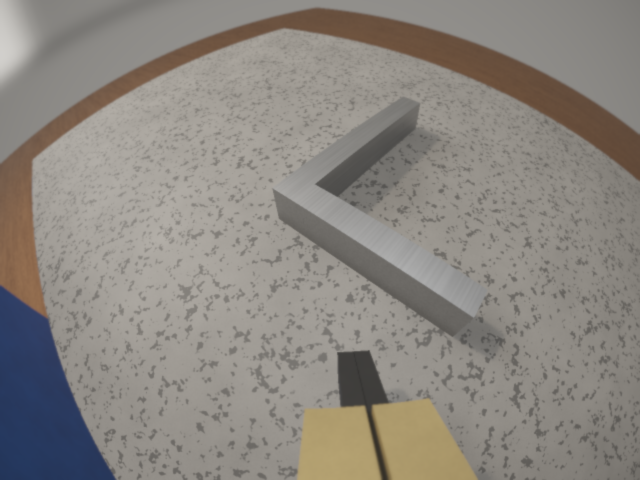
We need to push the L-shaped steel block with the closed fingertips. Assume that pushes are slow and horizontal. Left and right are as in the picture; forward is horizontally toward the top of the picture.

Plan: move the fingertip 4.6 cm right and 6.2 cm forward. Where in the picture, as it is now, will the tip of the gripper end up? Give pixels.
(428, 246)

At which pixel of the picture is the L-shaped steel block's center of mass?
(369, 185)

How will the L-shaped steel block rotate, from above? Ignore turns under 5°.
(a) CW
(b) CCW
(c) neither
b

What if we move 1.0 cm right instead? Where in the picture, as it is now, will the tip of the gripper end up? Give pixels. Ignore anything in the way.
(375, 362)

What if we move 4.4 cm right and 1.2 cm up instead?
(455, 349)

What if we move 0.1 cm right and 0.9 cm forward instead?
(354, 345)

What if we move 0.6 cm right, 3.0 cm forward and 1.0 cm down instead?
(361, 310)

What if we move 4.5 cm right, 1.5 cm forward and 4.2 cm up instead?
(478, 285)
